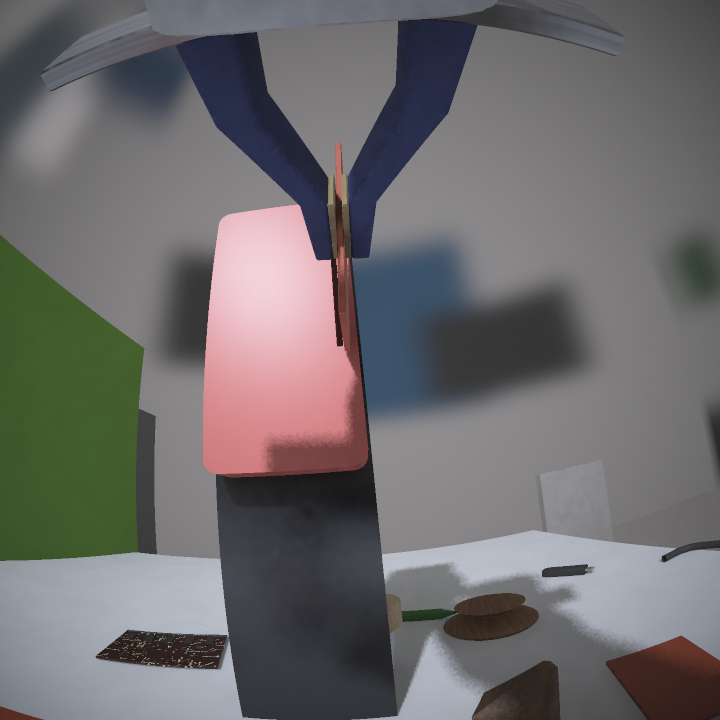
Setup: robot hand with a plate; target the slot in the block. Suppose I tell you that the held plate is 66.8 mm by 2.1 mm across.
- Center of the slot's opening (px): x=334, y=273
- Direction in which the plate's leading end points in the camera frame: [0.01, 0.25, 0.97]

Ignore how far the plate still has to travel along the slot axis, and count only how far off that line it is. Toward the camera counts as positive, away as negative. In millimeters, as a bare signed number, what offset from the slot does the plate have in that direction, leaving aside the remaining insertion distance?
3

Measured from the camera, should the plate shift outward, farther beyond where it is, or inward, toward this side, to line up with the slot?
Outward

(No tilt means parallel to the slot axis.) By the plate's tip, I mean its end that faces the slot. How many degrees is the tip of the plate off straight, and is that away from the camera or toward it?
7°, away from the camera

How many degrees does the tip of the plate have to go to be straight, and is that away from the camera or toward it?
7°, toward the camera
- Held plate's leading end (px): x=344, y=271
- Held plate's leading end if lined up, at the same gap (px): x=333, y=266
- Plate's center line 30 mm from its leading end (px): x=341, y=231
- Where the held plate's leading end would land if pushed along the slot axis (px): x=345, y=278
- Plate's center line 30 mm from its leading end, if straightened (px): x=340, y=222

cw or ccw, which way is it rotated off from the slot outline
cw
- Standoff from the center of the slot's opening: 5 mm
